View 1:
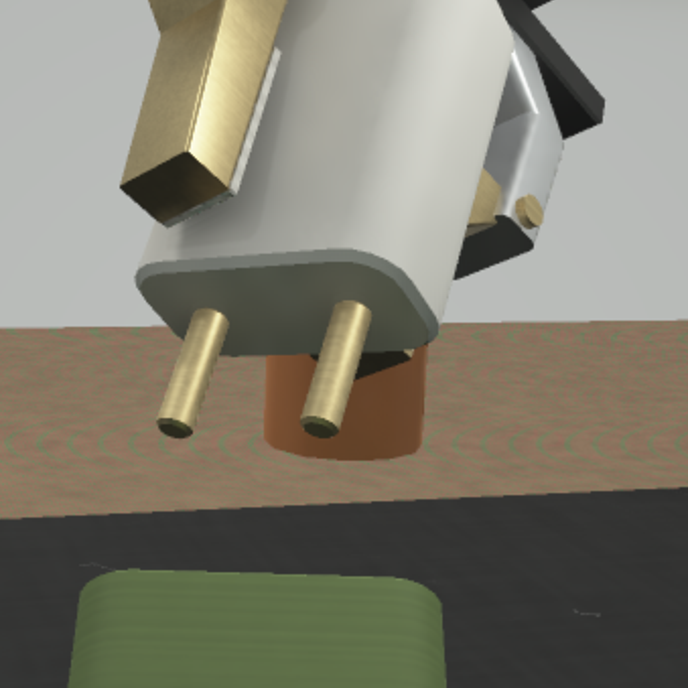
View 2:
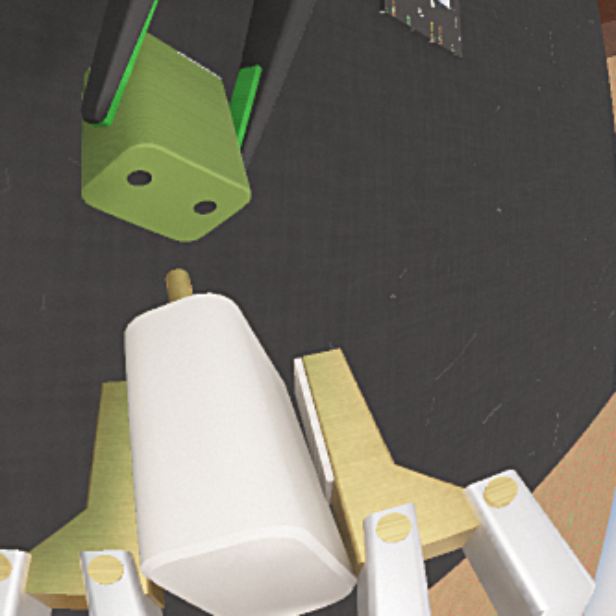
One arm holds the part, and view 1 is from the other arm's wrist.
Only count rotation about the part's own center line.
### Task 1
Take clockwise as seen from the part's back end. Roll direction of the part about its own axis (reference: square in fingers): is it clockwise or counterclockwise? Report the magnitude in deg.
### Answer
16° counterclockwise

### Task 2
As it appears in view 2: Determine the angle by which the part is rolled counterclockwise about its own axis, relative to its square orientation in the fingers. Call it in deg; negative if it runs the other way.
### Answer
16

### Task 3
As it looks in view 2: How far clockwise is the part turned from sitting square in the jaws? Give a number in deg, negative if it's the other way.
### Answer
-16

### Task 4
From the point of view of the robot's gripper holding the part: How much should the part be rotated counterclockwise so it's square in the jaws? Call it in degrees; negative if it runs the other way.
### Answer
-16

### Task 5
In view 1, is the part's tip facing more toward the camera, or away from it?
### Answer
toward
